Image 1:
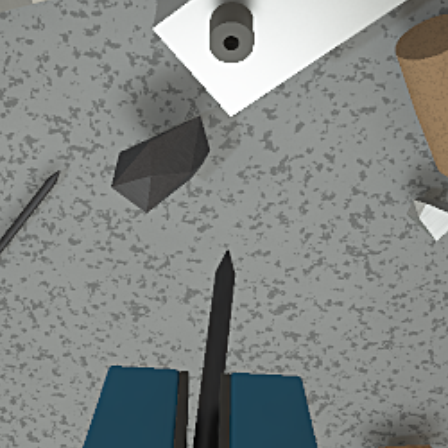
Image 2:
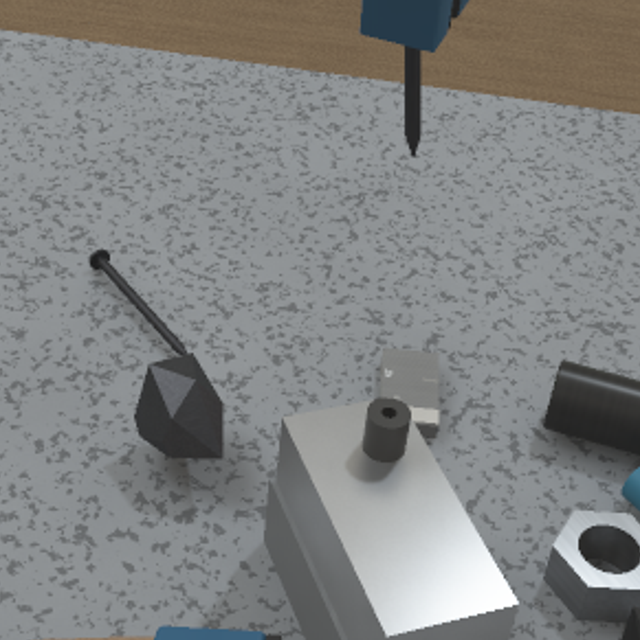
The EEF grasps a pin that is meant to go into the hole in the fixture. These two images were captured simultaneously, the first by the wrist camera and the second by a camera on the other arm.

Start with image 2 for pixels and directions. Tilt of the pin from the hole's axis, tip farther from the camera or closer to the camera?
closer

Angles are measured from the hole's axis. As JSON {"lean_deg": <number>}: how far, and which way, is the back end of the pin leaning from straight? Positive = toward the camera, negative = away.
{"lean_deg": -6}
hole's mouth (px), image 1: (231, 43)
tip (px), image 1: (228, 250)
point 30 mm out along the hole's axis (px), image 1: (229, 109)
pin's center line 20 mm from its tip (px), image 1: (215, 353)
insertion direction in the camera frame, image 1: [0.06, -0.55, 0.84]
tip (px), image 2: (413, 156)
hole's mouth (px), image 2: (389, 412)
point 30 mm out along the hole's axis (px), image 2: (405, 313)
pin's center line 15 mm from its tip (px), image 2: (412, 87)
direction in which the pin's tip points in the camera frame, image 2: [0.04, 0.84, 0.53]
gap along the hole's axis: 69.9 mm
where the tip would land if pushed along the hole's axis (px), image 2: (374, 409)
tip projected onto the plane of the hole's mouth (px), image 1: (232, 56)
